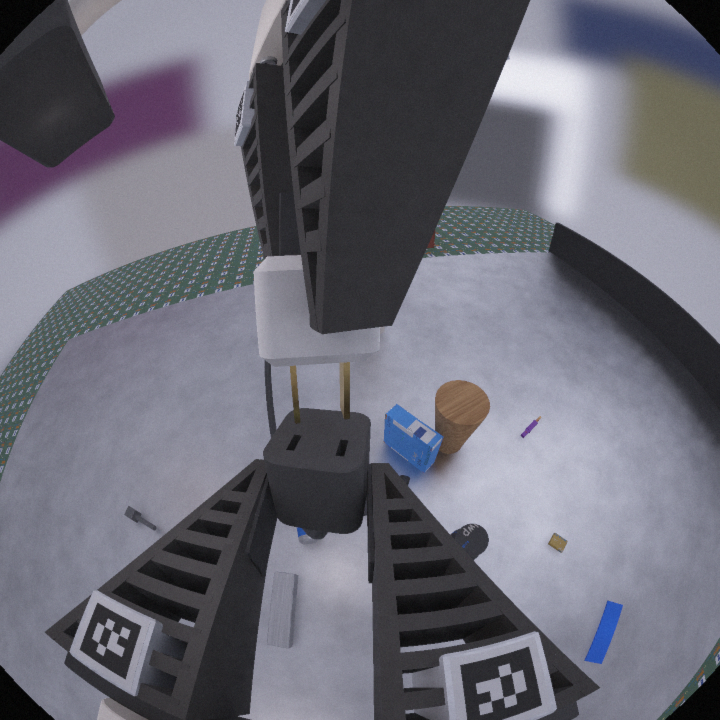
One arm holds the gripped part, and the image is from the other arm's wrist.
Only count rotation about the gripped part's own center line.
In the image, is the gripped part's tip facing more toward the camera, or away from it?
Away
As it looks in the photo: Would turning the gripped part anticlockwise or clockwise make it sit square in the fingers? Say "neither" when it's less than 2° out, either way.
Anticlockwise
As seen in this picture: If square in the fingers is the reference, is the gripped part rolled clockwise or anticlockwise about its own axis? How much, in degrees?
17° clockwise
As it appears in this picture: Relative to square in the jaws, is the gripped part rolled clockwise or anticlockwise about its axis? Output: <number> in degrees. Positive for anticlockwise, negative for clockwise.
-17
